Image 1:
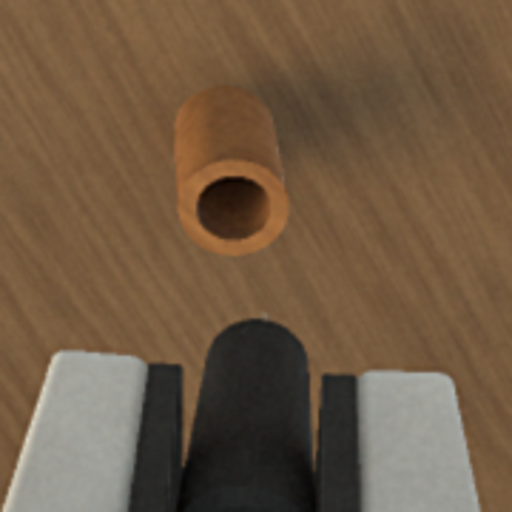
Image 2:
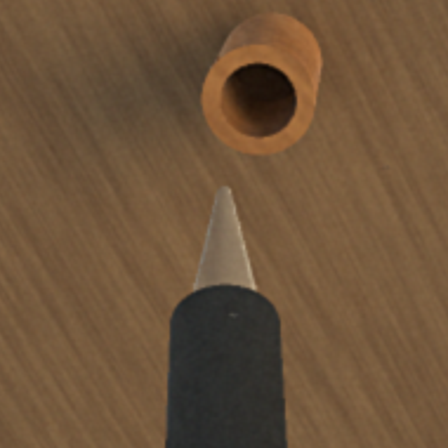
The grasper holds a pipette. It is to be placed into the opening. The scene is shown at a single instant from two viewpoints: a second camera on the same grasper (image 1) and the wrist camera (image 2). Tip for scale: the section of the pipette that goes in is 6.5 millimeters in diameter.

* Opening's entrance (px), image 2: (258, 100)
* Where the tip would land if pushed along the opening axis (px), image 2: (249, 118)
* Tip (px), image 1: (261, 317)
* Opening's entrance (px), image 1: (233, 208)
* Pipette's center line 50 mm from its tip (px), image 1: (248, 478)
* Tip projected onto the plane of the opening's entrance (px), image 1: (243, 192)
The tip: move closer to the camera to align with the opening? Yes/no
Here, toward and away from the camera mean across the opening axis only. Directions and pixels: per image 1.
No
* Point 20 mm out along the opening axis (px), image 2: (242, 146)
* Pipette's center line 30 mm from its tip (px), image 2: (226, 416)
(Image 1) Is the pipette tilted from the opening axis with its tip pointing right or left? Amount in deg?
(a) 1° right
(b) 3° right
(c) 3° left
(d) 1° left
b
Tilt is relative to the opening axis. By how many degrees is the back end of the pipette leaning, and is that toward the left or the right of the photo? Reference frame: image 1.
3°, toward the left.
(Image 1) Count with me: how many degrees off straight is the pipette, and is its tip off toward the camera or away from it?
19 degrees, away from the camera.
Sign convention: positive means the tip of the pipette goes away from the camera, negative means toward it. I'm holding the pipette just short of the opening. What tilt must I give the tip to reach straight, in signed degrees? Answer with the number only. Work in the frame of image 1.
-19
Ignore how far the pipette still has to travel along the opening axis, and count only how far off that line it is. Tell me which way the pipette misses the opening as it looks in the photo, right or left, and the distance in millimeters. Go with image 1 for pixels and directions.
Right, 1 millimeter
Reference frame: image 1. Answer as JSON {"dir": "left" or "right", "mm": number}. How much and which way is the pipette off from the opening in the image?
{"dir": "right", "mm": 1}
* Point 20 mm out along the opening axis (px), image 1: (244, 295)
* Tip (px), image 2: (224, 191)
